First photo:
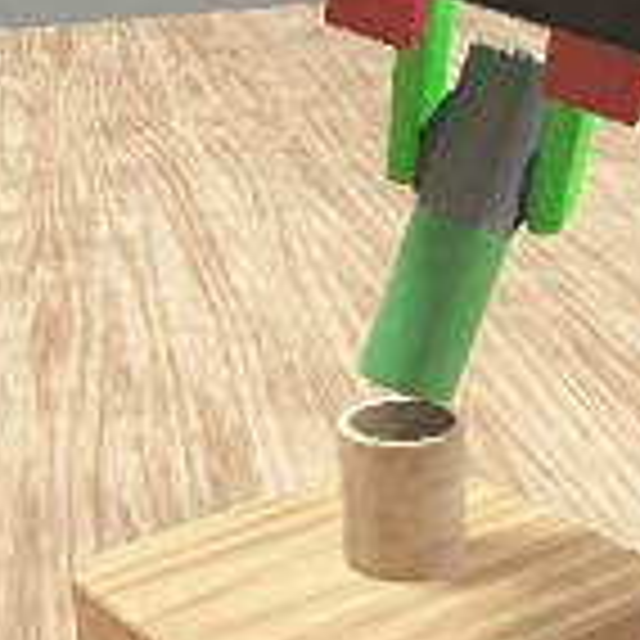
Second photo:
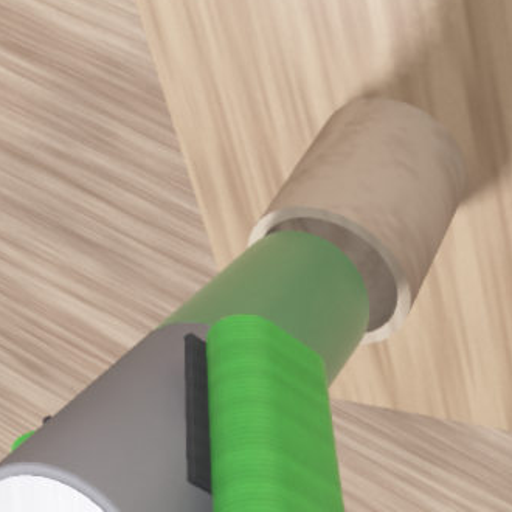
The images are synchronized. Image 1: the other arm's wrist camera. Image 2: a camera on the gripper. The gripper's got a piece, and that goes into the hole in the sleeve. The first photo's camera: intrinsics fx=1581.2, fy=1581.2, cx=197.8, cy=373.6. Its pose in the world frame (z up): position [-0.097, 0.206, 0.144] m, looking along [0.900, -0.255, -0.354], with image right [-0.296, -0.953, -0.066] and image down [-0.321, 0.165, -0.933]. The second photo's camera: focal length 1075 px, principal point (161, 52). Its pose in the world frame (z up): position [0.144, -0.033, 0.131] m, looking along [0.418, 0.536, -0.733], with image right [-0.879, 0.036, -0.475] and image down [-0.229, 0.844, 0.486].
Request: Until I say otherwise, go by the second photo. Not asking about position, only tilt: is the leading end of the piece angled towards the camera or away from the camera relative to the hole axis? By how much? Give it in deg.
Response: away, 21 deg
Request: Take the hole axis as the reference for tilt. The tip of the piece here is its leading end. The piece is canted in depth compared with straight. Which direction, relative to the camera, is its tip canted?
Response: Away from the camera
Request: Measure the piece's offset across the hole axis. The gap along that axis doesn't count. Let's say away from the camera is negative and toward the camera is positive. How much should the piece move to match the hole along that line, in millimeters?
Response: -0.8 mm
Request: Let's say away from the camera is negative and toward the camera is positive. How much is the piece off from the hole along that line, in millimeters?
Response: +0.8 mm
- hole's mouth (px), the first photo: (401, 420)
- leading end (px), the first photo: (404, 385)
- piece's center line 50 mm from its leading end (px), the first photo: (487, 153)
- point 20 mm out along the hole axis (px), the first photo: (399, 329)
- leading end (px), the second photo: (299, 299)
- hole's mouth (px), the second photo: (326, 277)
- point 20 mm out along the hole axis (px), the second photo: (273, 369)
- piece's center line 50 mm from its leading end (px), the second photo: (150, 466)
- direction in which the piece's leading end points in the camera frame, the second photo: [0.43, -0.15, 0.89]
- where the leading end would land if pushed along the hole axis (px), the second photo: (317, 268)
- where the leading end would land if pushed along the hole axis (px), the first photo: (404, 417)
